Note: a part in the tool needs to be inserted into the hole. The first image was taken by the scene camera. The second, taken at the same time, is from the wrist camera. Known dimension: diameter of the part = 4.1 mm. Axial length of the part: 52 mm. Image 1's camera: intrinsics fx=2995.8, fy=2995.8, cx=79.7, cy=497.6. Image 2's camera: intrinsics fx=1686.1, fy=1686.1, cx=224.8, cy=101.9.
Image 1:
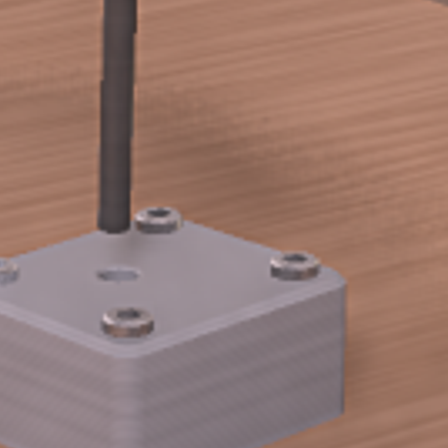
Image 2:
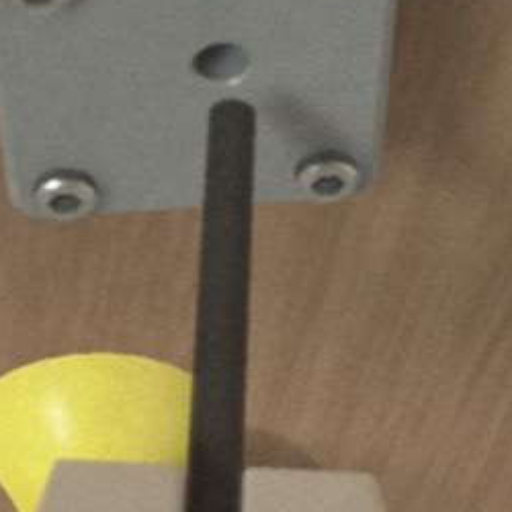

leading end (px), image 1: [113, 226]
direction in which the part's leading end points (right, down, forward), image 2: [0.04, -0.72, 0.69]
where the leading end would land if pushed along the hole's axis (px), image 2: [226, 61]

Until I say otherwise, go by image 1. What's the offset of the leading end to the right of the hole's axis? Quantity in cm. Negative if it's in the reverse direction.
-0.06
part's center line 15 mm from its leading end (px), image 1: [116, 115]
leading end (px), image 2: [232, 115]

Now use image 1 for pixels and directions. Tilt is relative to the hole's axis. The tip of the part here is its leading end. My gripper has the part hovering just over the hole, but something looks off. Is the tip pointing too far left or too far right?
Too far left.

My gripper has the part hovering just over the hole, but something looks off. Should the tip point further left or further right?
Further right.

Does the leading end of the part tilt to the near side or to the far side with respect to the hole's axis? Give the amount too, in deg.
far side, 7°

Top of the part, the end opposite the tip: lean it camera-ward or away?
Away
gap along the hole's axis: 0.62 cm
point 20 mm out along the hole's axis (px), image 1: [116, 119]
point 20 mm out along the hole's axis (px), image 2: [241, 249]
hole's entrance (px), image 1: [119, 273]
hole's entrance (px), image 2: [222, 65]
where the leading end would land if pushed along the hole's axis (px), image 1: [114, 273]

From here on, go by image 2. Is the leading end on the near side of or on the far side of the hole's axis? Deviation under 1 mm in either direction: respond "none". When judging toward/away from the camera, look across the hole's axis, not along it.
none
